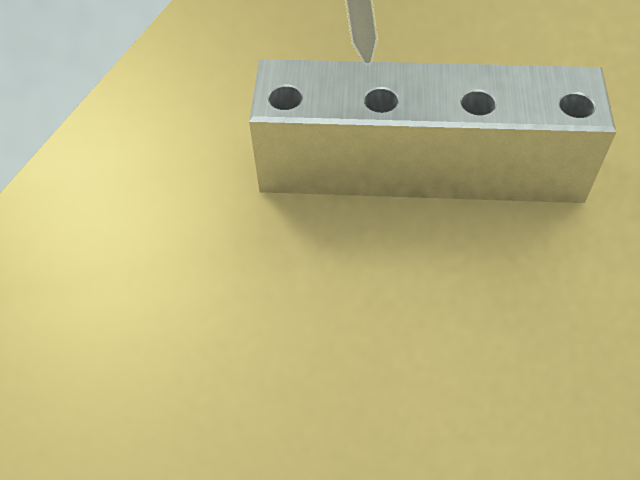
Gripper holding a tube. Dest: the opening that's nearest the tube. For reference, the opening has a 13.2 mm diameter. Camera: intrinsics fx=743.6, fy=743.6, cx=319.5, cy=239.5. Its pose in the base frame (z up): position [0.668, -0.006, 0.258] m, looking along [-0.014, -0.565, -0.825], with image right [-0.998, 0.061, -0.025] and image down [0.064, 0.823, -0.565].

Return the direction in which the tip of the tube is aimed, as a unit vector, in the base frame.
[-0.13, 0.34, -0.93]
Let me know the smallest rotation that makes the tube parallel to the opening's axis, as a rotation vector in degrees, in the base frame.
[-20, -8, 0]
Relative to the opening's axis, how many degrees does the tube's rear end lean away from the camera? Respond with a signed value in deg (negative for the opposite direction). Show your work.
If it were straight, the tube would be seen about 48° from end-on
It's seen about 67° from end-on
Its rear end leans 67 - 48 = 19° away from the camera, so its tip points towards the camera
=> +19
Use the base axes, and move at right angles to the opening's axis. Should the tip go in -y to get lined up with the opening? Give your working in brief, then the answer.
Move right ≈ 5.7 mm, along [-0.99, 0.14, 0.00]
Move away from the camera ≈ -0.7 mm, along [-0.14, -0.99, 0.00]
y: 5.7 × 0.14 + -0.7 × -0.99 = 1.5 mm
=> No
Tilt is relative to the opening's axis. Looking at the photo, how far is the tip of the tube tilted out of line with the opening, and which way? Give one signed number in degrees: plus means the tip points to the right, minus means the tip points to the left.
10°
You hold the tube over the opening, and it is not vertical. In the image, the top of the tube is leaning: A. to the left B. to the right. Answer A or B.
A
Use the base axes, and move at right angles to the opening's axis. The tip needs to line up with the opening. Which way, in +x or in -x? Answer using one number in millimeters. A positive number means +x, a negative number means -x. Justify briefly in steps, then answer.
Move right ≈ 5.7 mm, along [-0.99, 0.14, 0.00]
Move away from the camera ≈ -0.7 mm, along [-0.14, -0.99, 0.00]
x: 5.7 × -0.99 + -0.7 × -0.14 = -5.5 mm
=> -5.5
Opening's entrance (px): (381, 99)
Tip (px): (368, 63)
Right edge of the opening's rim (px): (397, 100)
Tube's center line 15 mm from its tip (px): (362, 25)
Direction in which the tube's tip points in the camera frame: [0.17, 0.79, 0.58]
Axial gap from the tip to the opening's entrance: 17.6 mm
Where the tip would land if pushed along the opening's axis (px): (366, 97)
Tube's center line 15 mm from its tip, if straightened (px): (369, 32)
